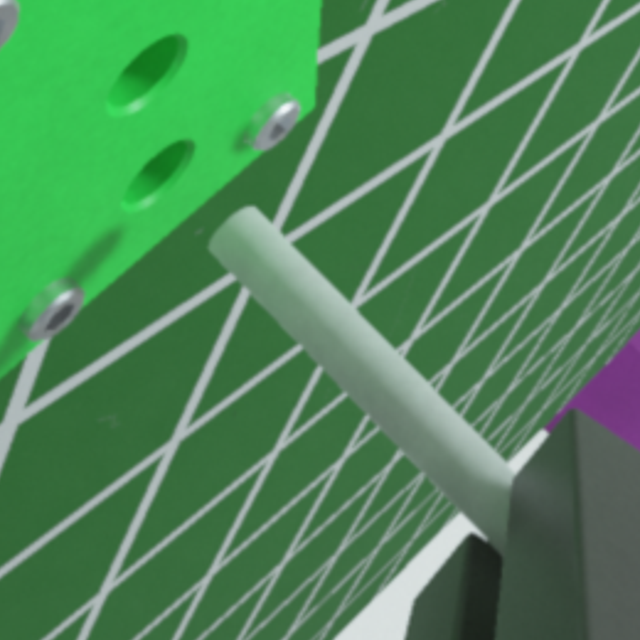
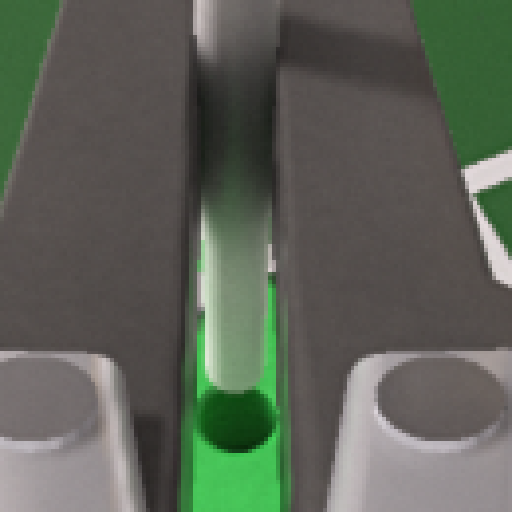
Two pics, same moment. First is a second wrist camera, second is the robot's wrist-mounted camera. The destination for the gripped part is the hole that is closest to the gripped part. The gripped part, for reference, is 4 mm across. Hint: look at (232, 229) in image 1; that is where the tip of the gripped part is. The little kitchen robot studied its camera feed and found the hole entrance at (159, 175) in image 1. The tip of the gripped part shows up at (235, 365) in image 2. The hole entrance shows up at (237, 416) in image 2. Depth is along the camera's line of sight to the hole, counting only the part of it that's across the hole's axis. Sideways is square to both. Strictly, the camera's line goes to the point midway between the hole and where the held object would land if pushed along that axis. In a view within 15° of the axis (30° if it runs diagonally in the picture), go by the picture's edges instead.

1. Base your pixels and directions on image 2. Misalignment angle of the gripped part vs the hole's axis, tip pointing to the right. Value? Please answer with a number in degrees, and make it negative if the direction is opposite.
-1.7

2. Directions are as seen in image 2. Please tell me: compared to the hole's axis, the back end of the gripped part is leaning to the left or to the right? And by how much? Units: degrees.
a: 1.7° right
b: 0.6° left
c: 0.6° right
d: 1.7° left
a

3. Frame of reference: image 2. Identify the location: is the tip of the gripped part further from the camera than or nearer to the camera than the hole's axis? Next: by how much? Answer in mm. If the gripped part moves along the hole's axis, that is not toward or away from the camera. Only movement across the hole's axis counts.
1.3 mm further

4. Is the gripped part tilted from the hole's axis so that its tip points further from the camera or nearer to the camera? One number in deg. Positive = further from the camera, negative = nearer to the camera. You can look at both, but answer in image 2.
+3.6

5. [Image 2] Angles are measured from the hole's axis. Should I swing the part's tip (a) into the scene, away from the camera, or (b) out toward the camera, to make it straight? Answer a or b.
b
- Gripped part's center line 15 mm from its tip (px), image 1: (386, 388)
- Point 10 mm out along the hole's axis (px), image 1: (266, 272)
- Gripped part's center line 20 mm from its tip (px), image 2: (235, 242)
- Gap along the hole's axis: 5.9 mm
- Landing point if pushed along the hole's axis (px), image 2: (237, 400)
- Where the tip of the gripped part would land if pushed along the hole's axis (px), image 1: (170, 173)
